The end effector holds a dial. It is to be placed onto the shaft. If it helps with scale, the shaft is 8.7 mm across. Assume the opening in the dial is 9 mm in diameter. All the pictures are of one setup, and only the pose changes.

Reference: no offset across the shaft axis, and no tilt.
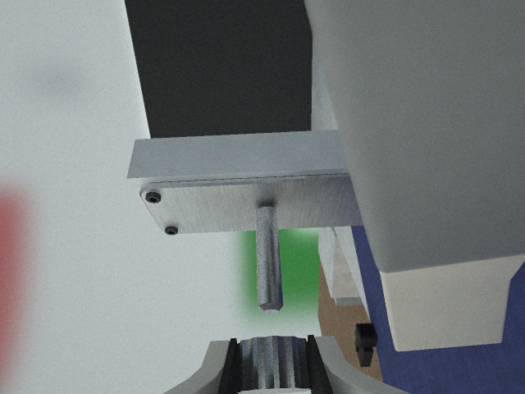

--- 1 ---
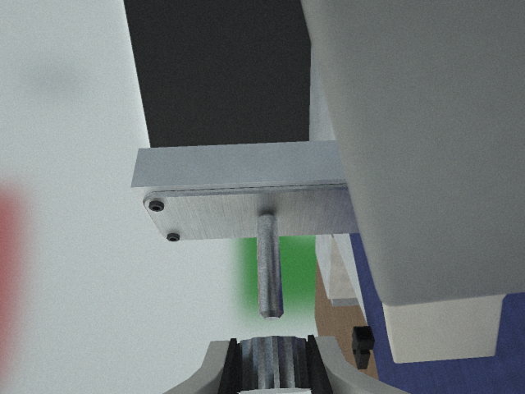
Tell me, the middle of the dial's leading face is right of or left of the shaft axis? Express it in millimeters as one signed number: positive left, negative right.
0.1
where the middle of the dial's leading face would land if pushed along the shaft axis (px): [271, 315]
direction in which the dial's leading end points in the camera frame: [-0.03, -0.84, 0.54]

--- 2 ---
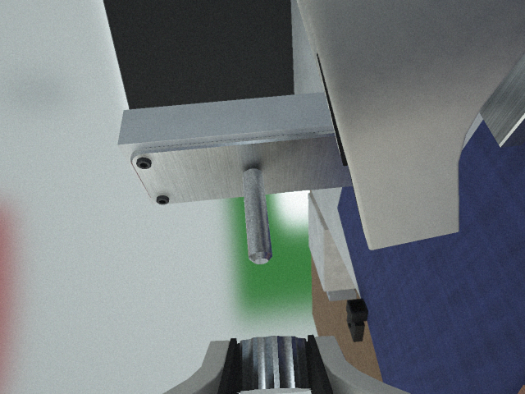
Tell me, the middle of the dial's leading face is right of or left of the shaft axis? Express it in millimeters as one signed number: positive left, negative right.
-1.1
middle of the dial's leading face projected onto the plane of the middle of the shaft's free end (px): [264, 263]
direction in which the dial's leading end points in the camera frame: [-0.03, -0.84, 0.54]

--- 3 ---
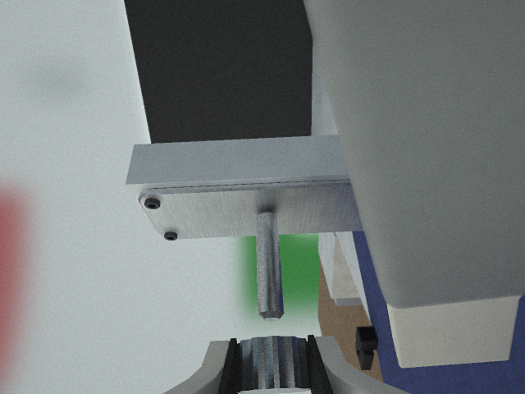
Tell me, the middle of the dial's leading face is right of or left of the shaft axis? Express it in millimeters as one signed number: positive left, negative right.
0.1
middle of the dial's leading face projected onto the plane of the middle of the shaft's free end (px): [271, 319]
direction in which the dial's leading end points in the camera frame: [-0.03, -0.84, 0.54]

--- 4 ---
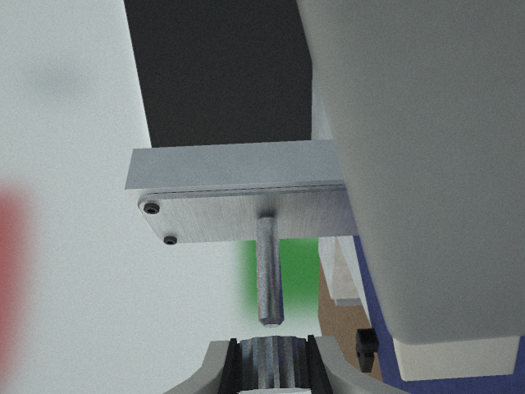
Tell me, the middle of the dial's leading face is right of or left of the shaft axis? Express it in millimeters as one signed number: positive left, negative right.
0.0
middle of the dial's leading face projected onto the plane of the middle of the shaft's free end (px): [271, 325]
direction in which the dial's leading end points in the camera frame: [-0.03, -0.84, 0.54]

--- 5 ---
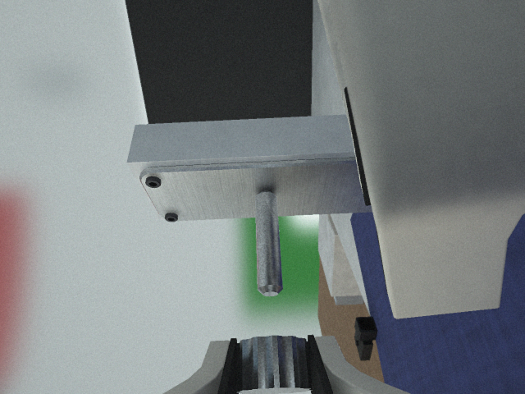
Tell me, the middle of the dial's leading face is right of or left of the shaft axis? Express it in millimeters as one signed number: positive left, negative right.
0.1
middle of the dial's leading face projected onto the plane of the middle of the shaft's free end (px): [270, 296]
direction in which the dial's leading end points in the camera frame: [-0.03, -0.84, 0.55]

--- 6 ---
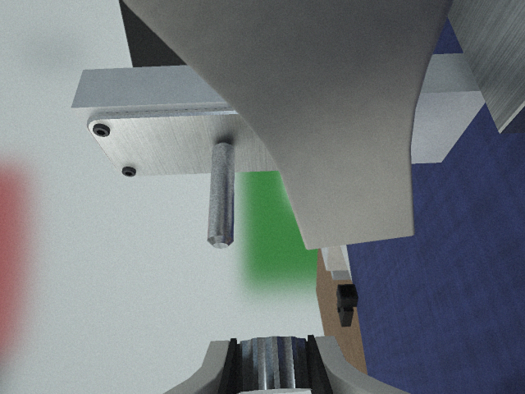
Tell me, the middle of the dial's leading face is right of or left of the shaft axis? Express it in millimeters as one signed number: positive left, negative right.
-16.7
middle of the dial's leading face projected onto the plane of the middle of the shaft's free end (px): [269, 258]
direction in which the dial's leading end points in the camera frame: [-0.04, -0.84, 0.53]

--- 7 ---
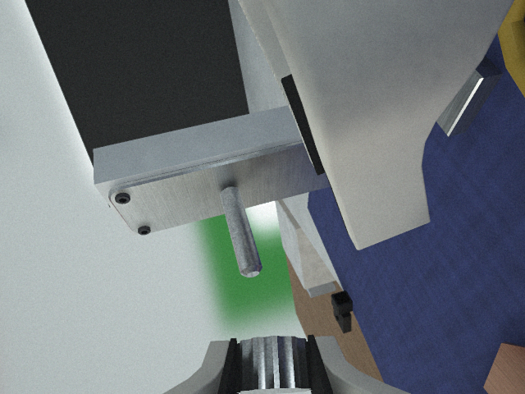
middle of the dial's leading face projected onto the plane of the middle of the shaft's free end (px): [251, 269]
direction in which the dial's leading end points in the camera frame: [-0.03, -0.84, 0.54]
